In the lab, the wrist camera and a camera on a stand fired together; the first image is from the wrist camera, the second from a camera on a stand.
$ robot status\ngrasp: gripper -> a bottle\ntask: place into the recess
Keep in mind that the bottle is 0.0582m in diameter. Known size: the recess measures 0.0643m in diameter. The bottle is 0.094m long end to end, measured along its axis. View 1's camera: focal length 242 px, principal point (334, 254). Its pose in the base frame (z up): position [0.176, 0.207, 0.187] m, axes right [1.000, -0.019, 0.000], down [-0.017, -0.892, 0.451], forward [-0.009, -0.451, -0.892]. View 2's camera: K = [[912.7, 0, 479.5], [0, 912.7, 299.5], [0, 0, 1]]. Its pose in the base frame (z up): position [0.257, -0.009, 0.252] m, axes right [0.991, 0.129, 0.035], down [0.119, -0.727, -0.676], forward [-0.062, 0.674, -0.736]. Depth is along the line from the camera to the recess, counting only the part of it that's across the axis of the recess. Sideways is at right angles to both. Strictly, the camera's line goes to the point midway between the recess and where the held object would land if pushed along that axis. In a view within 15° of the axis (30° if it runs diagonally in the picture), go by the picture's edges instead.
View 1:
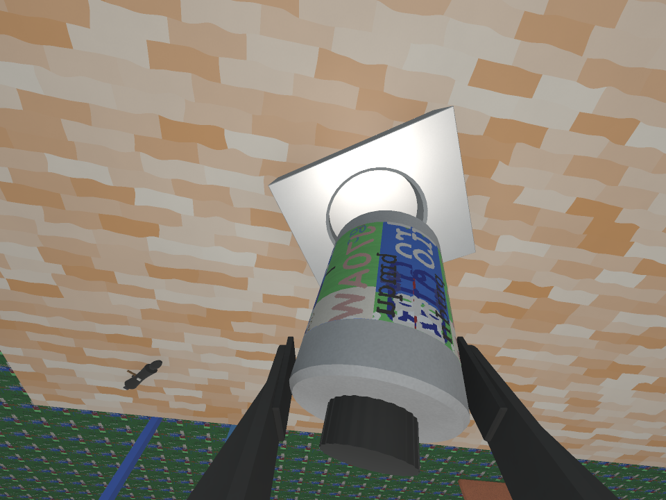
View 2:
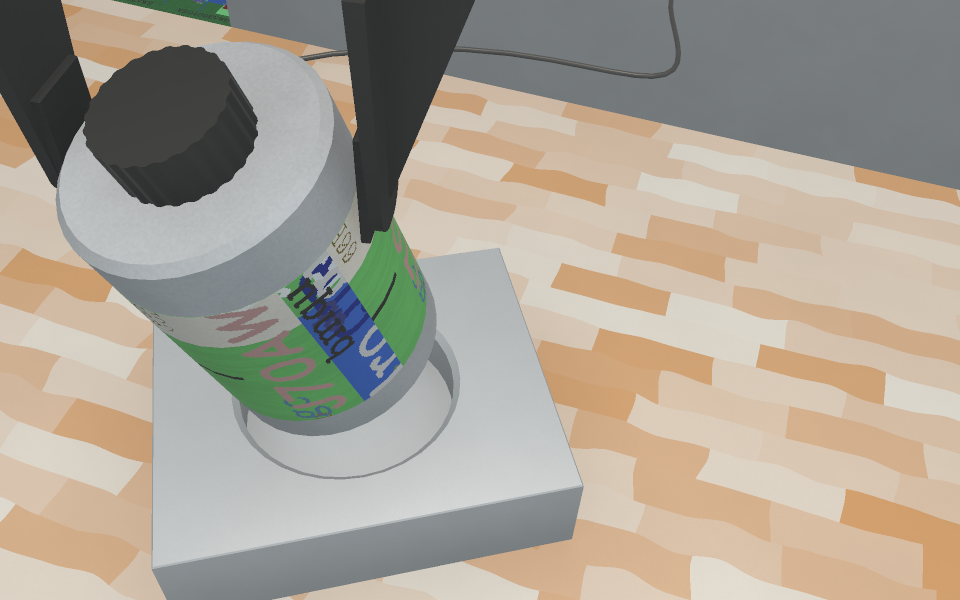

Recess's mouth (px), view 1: (376, 220)
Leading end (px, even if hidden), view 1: (385, 252)
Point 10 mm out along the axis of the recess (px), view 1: (378, 225)
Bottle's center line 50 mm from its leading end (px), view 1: (378, 328)
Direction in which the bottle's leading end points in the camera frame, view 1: [0.21, -0.65, 0.73]
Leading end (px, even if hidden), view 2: (334, 337)
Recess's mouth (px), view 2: (347, 381)
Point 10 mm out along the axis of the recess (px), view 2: (344, 360)
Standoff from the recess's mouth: 31 mm
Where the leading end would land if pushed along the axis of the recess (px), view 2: (342, 405)
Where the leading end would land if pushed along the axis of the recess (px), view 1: (376, 232)

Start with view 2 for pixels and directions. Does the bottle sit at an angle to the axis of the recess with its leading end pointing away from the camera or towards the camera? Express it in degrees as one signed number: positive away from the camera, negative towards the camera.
10

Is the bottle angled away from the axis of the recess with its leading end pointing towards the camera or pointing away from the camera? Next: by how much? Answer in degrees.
Away, 10°

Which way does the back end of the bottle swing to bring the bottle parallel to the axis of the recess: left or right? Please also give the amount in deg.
Right, 16°

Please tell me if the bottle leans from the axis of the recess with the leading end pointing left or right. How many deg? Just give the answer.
Right, 16°

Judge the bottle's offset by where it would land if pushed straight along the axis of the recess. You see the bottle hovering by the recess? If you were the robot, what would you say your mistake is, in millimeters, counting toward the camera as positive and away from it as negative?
+9 mm

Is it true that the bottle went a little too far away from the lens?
No

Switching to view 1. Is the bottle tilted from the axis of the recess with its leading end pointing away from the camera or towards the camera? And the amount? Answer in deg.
Towards, 8°

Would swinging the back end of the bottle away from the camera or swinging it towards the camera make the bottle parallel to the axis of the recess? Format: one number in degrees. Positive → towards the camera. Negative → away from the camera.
8
